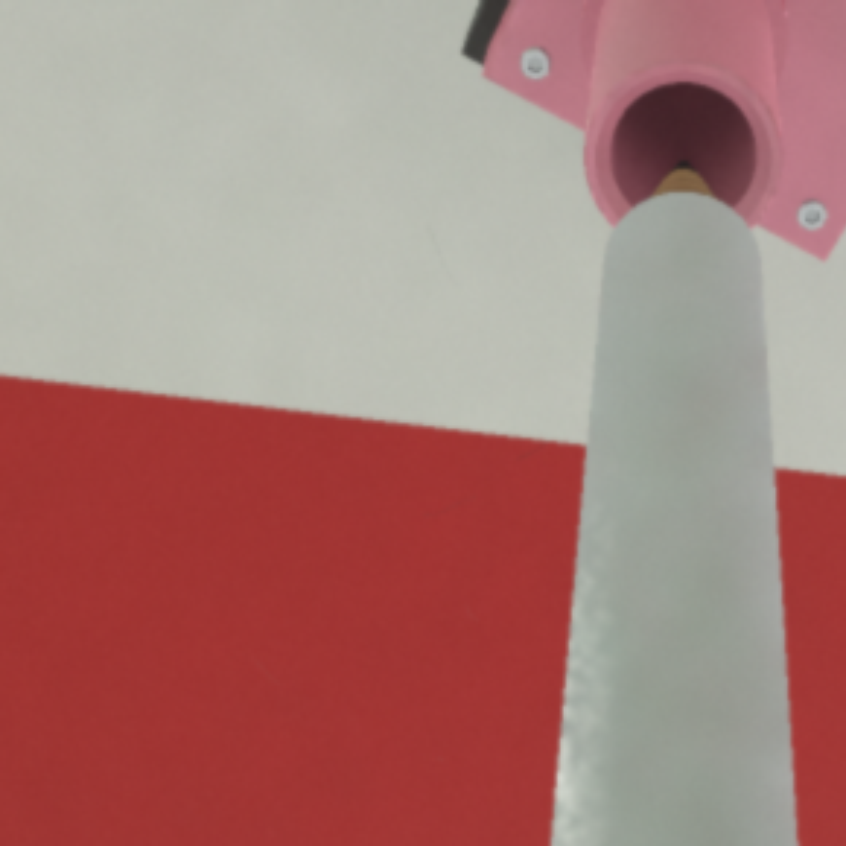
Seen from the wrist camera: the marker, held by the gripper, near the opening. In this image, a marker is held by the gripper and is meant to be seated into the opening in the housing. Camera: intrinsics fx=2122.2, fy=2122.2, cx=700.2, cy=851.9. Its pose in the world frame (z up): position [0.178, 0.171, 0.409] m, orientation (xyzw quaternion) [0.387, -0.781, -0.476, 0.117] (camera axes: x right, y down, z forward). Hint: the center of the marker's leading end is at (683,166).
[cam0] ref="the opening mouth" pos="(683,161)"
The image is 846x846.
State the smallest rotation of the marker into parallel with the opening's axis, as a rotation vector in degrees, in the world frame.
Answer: [0, 0, 0]
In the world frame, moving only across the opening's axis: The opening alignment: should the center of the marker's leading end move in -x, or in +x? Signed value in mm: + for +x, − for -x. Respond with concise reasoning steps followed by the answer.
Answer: Move right ≈ 0.0 mm, along [-0.68, -0.71, -0.19]
Move away from the camera ≈ 0.0 mm, along [-0.72, 0.60, 0.34]
x: 0.0 × -0.68 + 0.0 × -0.72 = 0.0 mm
Answer: 0.0
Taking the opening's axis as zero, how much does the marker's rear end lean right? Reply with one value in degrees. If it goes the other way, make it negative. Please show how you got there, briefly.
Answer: Leading end at (683,166)
50 mm back along its center line: (680,369)
If it were straight, that would be at (682,369)
The difference has a component of 1.6 px left
At about 11.41 px/mm, that's 1.6 / 11.41 = 0.1 mm
Its rear end leans asin(0.1 / 50) = 0° that way
Answer: 0
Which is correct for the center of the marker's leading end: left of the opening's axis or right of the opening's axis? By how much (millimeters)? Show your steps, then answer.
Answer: Leading end at (683,166), opening at (683,161)
Gap along the axis ≈ 1.7 mm
Pushed straight in, it lands at (683,161)
Its miss has a component of 0.3 px right
Scale that way ≈ 9.35 px/mm
Offset = 0.3 / 9.35 = 0.0 mm
Answer: 0.0 mm
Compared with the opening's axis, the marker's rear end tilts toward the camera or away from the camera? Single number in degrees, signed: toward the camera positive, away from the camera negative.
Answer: 0
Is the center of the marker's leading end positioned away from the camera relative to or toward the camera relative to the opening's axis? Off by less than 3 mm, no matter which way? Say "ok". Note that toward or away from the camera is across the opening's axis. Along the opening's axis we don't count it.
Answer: ok
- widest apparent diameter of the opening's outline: 148 px
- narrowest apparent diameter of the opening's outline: 145 px
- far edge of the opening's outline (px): (683,233)
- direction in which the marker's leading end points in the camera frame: [0.00, -0.61, 0.79]
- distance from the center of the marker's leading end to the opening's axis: 0.0 mm
